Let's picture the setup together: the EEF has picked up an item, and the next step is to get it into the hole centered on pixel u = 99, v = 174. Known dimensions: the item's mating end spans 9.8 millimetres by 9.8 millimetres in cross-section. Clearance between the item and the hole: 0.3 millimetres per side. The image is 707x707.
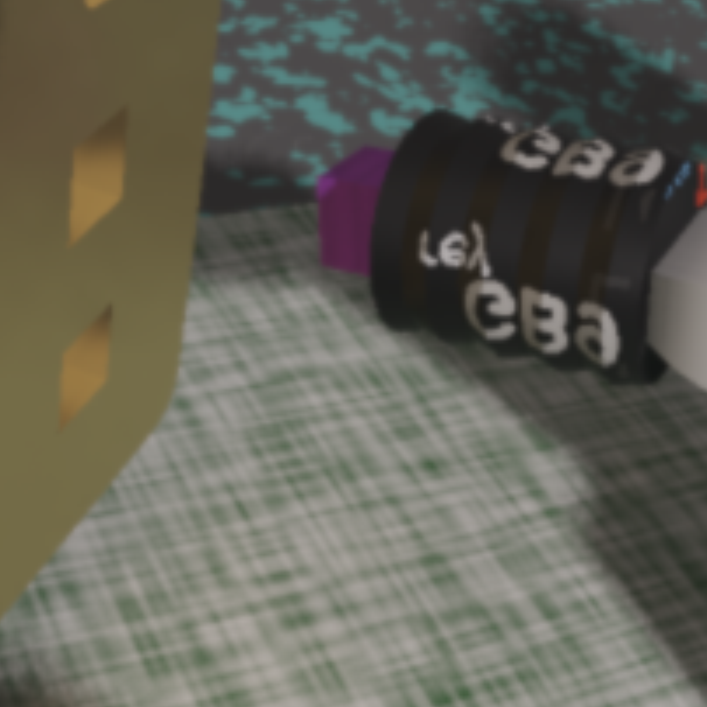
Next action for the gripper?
Swing the item's rear end 7° down in the image and 15° away from the camera, pivoting on its leading end. Twist it 3° counterclockwise, as seen from its rear end. Move the item 5 mm down in the image and 24 mm toward the camera. Then push it straight in.

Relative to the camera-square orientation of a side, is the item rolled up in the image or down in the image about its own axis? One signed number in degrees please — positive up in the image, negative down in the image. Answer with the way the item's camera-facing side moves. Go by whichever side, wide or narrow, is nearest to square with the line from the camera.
-26
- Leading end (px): (341, 204)
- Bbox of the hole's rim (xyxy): [68, 103, 128, 248]
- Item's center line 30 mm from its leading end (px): (616, 260)
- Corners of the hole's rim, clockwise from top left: (74, 149), (128, 103), (121, 198), (68, 248)
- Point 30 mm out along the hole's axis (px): (410, 280)
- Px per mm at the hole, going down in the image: 11.0
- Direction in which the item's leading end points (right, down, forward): [-0.76, -0.23, 0.61]
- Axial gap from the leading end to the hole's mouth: 17 mm
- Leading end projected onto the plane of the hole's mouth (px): (195, 156)
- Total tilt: 16°
